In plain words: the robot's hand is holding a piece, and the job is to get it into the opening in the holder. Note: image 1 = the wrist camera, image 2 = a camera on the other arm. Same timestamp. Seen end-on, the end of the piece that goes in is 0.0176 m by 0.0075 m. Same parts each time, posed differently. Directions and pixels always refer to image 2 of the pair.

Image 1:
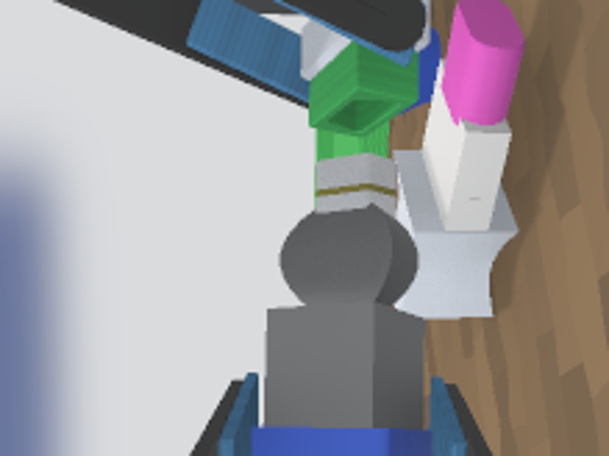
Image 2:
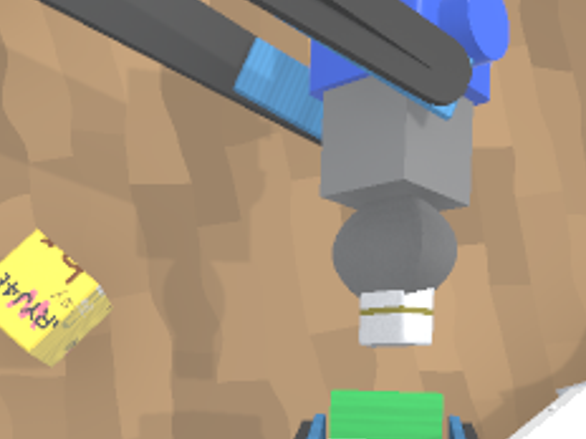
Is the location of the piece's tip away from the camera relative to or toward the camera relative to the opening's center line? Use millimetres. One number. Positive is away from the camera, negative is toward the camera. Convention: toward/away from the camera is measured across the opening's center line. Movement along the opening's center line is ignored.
-1.9
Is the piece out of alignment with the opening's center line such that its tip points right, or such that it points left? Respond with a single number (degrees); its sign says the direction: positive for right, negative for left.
0
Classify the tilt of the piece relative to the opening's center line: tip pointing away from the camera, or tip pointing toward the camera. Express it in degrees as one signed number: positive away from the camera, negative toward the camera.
0
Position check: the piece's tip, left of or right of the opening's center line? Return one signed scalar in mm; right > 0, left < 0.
-0.1
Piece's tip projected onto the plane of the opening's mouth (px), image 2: (388, 391)

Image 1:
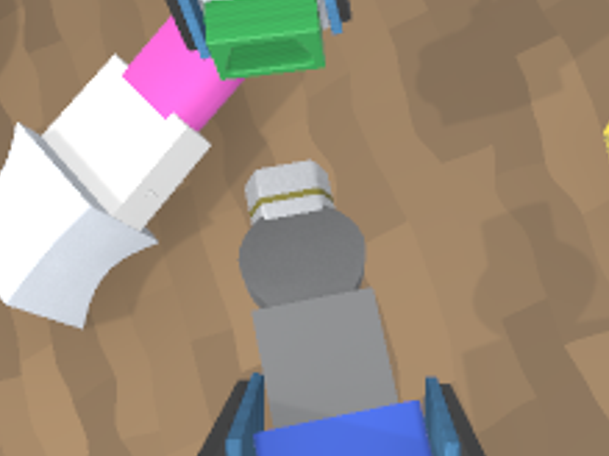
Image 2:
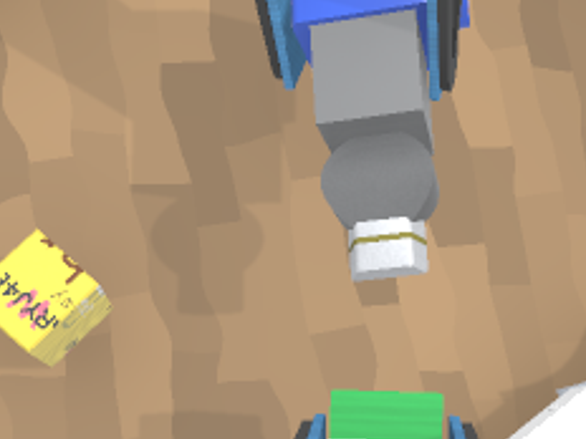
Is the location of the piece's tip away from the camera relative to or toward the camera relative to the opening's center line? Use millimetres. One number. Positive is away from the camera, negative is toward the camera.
2.8
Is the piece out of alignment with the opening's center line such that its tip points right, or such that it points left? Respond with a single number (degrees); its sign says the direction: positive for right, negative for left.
6
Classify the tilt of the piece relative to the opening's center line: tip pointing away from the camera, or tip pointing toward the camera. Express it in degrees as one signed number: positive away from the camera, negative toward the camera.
-7
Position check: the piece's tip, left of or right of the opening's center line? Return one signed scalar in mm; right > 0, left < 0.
-1.2
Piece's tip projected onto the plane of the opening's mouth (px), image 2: (383, 392)

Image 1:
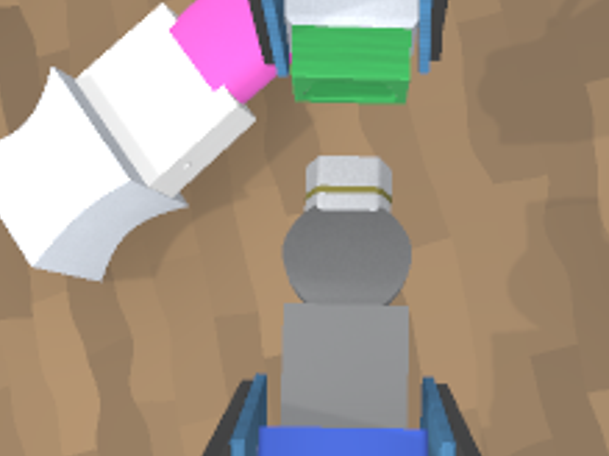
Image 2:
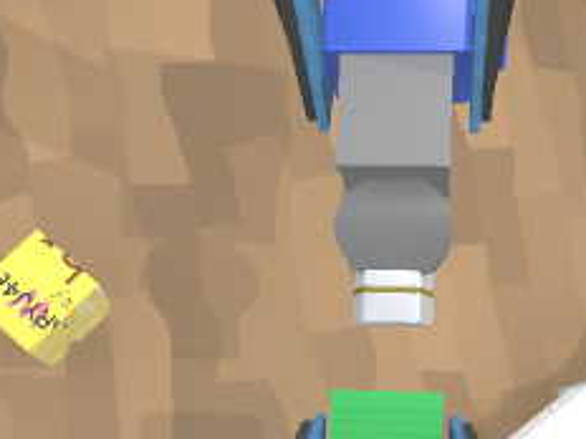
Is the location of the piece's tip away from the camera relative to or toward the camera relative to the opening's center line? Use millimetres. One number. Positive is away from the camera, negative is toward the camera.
0.0
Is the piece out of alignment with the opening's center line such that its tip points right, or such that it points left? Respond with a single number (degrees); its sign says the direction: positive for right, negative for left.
0
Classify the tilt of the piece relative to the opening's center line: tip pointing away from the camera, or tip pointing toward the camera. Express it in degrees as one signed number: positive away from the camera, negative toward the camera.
0
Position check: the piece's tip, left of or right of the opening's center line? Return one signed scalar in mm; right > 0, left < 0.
0.0
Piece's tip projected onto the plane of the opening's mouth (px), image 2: (389, 392)

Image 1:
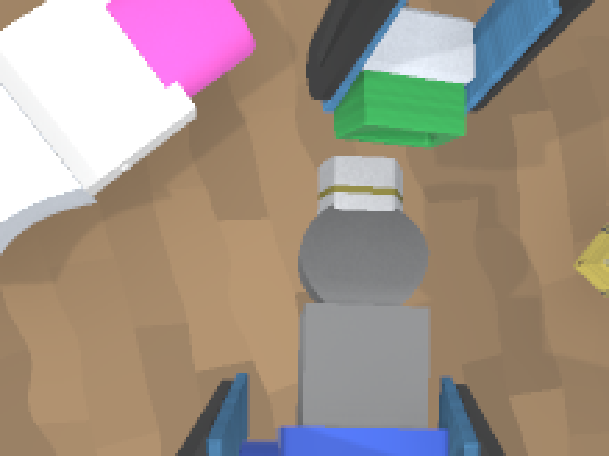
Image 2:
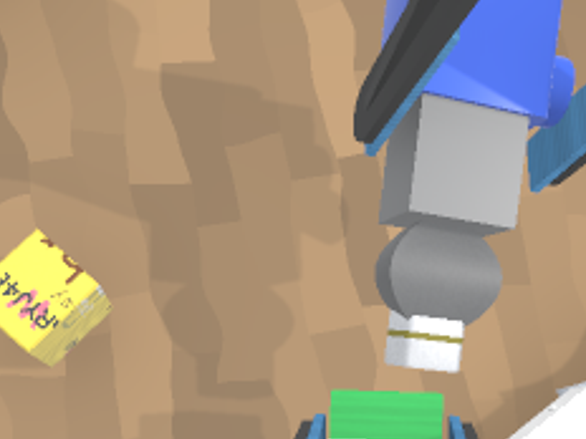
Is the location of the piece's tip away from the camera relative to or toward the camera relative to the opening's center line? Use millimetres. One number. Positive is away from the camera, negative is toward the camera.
1.3
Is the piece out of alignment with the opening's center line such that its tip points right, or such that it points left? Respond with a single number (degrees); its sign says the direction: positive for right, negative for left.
-5
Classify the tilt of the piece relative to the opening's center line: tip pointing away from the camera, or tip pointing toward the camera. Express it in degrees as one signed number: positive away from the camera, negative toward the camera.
5
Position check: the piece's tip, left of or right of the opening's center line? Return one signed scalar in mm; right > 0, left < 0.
7.9
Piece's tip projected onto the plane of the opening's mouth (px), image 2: (425, 393)
